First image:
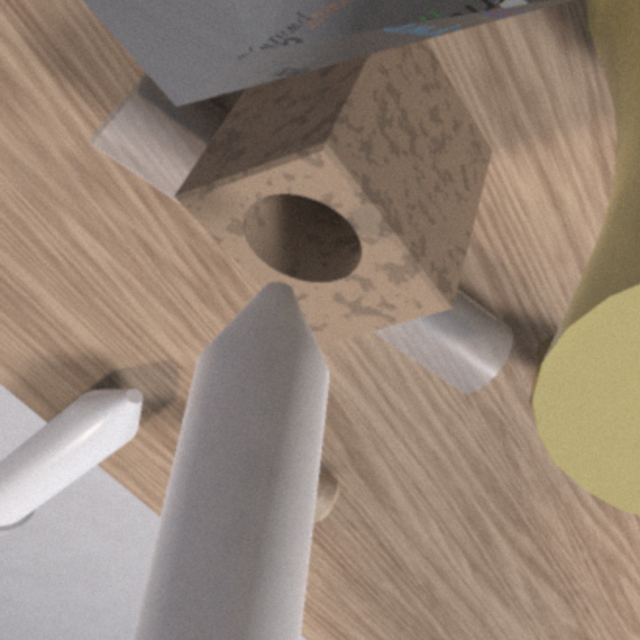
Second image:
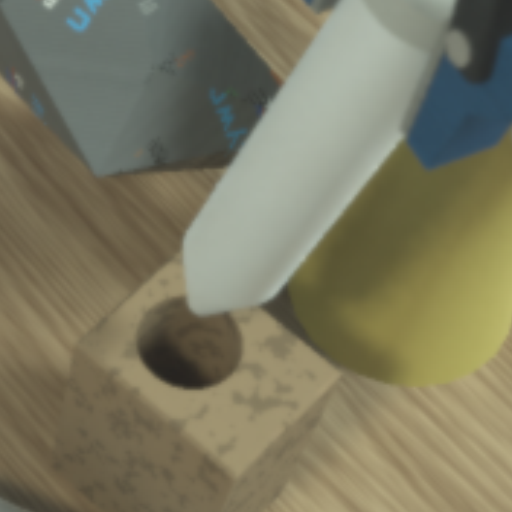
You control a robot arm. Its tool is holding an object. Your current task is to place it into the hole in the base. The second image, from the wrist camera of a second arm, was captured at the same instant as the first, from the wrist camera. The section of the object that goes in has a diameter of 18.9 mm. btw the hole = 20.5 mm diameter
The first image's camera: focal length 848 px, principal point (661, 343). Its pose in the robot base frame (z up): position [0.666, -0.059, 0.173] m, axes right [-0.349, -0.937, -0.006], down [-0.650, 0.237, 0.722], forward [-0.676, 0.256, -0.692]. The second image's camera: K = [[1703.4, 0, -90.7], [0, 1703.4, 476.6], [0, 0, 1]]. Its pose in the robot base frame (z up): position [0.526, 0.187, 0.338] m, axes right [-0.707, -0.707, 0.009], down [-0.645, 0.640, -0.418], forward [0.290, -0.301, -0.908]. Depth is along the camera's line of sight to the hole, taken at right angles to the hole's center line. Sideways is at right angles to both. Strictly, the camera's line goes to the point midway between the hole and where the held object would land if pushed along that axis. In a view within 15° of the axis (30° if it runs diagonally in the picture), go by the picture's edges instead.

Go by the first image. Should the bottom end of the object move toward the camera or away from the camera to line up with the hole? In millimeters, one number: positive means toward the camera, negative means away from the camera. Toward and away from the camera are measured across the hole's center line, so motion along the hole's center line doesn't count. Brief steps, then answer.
The first image: tip at (278, 291), hole at (303, 240)
The second image: tip at (200, 304), hole at (189, 342)
Let g be the gap along the axis, d the offset away from the first image's camera, and s the offset to the right in the first image
s ≈ -0.1 mm
In the first image it looks 9.4 mm out along the axis: 0.7 g + 0.71 d = 9.4
In the second image it looks 7.1 mm out along the axis: 0.51 g - 0.85 d + 0.15 s = 7.1
Solving: g = 13.6 mm, d = -0.2 mm
=> -0.2
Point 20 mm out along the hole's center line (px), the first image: (266, 318)
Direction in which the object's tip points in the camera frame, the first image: [-0.15, -0.78, 0.60]
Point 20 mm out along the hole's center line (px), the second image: (207, 287)
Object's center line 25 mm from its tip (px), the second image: (251, 234)
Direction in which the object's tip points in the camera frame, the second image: [-0.19, 0.38, 0.90]
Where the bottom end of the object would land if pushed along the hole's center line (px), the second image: (188, 341)
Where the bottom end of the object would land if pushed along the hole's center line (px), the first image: (302, 239)
